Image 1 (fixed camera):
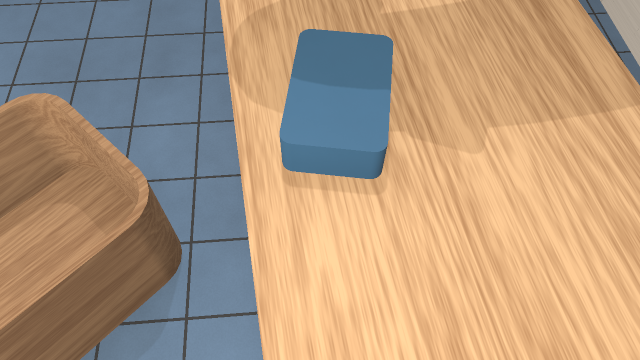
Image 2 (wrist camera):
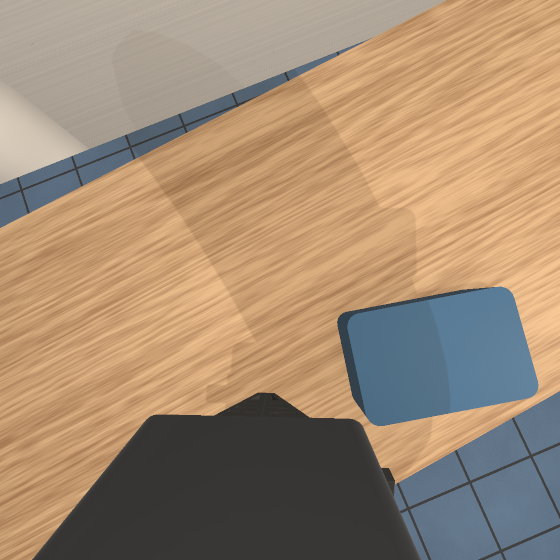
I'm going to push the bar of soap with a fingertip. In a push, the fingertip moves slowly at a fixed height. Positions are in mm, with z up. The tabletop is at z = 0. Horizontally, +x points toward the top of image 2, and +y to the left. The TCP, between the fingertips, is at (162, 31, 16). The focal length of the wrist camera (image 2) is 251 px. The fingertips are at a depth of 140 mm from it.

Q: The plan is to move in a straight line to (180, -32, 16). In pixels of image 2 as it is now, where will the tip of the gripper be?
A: (378, 366)

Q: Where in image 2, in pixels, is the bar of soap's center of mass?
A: (426, 350)

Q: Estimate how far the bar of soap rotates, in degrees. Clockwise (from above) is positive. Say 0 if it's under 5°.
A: 0
